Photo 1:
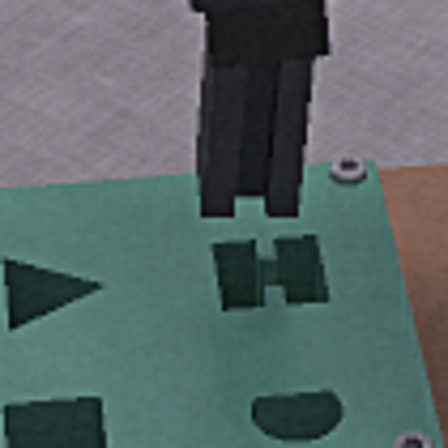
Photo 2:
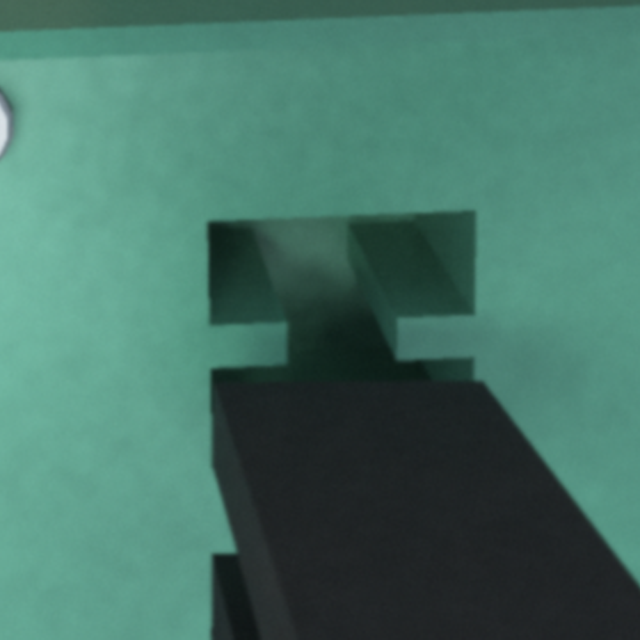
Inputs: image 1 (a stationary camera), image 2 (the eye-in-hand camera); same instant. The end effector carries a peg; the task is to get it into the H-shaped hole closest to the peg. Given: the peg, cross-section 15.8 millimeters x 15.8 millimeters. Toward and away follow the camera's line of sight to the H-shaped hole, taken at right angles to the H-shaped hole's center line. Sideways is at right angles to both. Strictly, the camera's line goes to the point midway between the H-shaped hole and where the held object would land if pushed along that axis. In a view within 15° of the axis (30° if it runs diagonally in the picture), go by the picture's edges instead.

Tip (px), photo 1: (246, 188)
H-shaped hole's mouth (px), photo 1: (270, 272)
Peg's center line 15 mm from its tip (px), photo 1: (253, 114)
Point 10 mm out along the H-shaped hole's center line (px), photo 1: (269, 225)
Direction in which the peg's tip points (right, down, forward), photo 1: [-0.11, 0.75, 0.65]
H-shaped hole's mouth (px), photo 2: (342, 341)
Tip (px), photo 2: (345, 510)
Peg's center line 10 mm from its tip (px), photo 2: (381, 590)
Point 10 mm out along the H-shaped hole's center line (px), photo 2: (370, 408)
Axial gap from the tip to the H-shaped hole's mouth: 1.60 cm
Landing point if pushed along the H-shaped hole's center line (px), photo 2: (303, 390)
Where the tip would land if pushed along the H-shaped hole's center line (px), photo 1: (247, 263)

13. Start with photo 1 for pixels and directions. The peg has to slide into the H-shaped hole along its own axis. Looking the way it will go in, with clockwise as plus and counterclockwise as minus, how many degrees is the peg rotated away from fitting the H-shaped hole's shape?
+2°

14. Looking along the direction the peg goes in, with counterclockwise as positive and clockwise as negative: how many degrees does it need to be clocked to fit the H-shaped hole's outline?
2°

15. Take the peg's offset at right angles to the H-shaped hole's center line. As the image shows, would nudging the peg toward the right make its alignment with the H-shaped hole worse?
No

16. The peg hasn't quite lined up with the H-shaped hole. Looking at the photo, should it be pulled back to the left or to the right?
It should be pulled back to the right.

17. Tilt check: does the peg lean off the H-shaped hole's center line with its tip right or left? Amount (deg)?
5° left

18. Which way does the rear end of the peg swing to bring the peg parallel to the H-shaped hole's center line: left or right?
Left

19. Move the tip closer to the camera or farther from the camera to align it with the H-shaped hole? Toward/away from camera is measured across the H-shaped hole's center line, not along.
Closer

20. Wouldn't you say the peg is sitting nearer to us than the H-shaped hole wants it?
No
